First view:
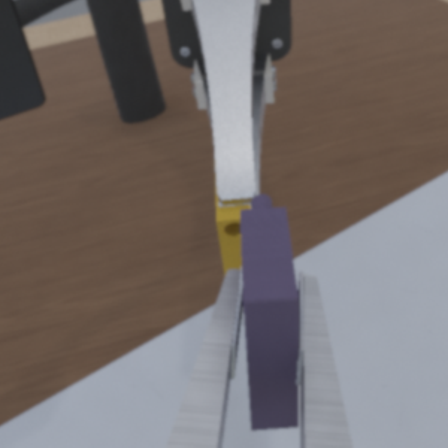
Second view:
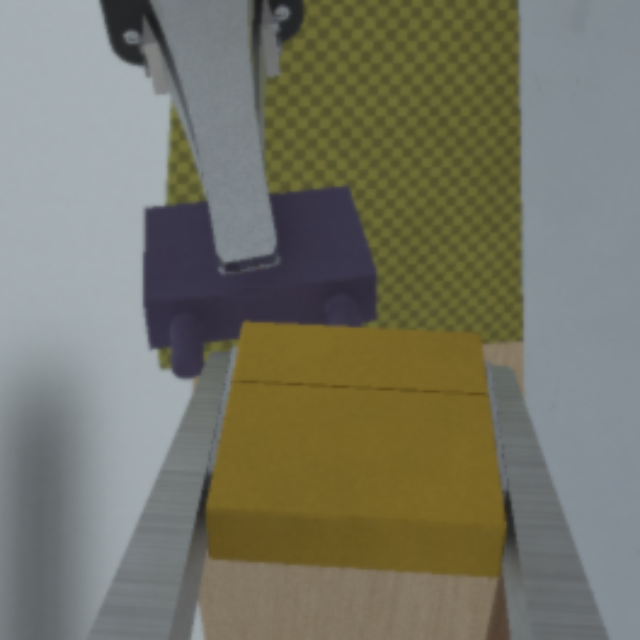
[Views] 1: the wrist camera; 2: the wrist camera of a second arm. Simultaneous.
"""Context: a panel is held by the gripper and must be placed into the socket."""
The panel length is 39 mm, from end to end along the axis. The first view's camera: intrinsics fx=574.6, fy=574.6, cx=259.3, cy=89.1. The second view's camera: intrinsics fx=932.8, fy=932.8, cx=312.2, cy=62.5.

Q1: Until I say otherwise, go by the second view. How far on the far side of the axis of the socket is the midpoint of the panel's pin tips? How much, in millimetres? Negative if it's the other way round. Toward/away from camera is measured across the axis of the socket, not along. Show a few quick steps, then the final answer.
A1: The second view: leading end at (270, 359), socket at (360, 350)
The first view: leading end at (262, 240), socket at (238, 258)
Let g be the gap along the axis, d the offset away from the second view's camera, and s the offset to the right in the second view
s ≈ -13.8 mm
In the second view it looks -2.0 mm out along the axis: 0.68 g - 0.73 d - 0.05 s = -2.0
In the first view it looks 6.8 mm across the axis (right is positive): 0.99 d + 0.11 s = 6.8
Solving: g = 5.1 mm, d = 8.4 mm
Answer: 8.4

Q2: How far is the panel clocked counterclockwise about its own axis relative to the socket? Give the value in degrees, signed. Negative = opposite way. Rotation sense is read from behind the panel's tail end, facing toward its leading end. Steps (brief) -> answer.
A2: Across its leading end, its midline runs from (171, 371) to (367, 346)
Matched to the socket, that would run from (171, 369) to (367, 348)
So it's rolled about 2° clockwise
Answer: -2

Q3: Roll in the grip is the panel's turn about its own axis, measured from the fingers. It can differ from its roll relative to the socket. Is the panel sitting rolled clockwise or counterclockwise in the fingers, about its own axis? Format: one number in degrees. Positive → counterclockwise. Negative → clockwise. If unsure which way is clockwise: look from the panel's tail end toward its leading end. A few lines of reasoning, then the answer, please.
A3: Across its leading end, its midline runs from (171, 371) to (367, 346)
Square in the fingers, that would run from (172, 377) to (367, 341)
So it's rolled about 4° counterclockwise
Answer: 4

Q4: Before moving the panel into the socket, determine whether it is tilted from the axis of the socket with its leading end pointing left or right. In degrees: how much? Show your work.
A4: Leading end at (270, 359)
20 mm back along its center line: (258, 279)
If it were straight, that would be at (282, 279)
The difference has a component of 24.0 px left
At about 5.54 px/mm, that's 24.0 / 5.54 = 4.3 mm
Its tail end leans asin(4.3 / 20) = 12° that way, so its leading end points right
Answer: 12° right

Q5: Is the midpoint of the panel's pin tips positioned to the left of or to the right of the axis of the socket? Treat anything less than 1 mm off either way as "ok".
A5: left

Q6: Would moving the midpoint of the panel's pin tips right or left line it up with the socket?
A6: right
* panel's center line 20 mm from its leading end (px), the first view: (267, 299)
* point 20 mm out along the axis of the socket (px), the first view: (241, 323)
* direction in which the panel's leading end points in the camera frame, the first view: [-0.05, -0.45, 0.89]
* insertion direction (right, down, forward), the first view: [-0.07, -0.63, 0.77]
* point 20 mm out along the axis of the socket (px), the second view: (362, 268)
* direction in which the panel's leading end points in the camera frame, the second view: [0.15, 0.44, -0.89]
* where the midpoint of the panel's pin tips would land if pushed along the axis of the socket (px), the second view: (267, 382)
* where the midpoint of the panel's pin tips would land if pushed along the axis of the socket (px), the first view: (261, 225)

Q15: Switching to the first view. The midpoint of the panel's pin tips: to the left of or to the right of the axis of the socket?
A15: right

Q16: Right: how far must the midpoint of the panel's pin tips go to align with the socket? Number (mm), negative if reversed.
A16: -7.2
